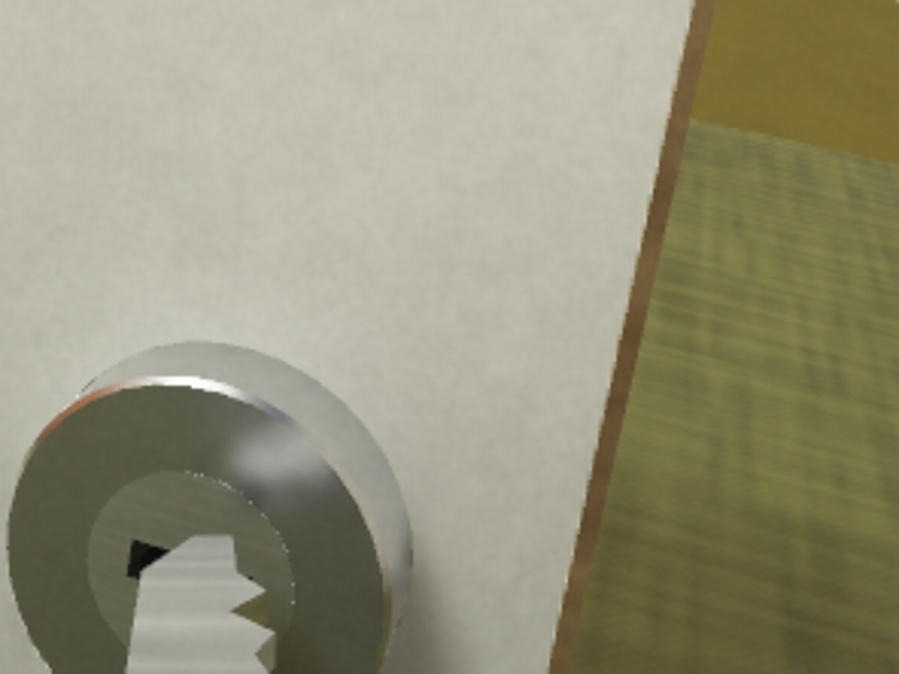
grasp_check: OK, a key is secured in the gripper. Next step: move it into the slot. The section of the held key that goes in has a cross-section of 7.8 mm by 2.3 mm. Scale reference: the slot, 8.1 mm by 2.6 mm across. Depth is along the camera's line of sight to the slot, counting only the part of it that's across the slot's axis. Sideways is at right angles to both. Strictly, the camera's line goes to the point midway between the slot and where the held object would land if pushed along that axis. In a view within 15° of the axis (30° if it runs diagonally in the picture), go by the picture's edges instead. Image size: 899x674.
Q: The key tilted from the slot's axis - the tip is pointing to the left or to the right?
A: left
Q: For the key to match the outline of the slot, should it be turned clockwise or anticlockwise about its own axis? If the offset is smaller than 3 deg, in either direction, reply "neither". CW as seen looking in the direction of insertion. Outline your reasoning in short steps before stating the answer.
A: Across its tip, its midline runs from (193, 552) to (233, 552)
Matched to the slot, that would run from (193, 550) to (232, 555)
So it's rolled about 9° anticlockwise
Answer: clockwise
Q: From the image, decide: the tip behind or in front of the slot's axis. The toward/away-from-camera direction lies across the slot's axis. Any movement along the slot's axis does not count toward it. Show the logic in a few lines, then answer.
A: Tip at (213, 552), slot at (189, 576)
Gap along the axis ≈ 3.7 mm
Pushed straight in, it lands at (233, 522)
Its miss has a component of 70.2 px toward the viewer
Scale that way ≈ 14.05 px/mm
Offset = 70.2 / 14.05 = 5.0 mm
Answer: in front
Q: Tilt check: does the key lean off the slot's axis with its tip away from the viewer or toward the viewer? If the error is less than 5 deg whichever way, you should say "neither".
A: neither
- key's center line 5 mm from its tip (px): (207, 612)
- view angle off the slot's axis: 36 deg
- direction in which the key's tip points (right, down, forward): [0.00, -0.31, 0.95]
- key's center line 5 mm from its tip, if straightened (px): (183, 596)
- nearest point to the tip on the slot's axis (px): (167, 608)
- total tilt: 19 deg
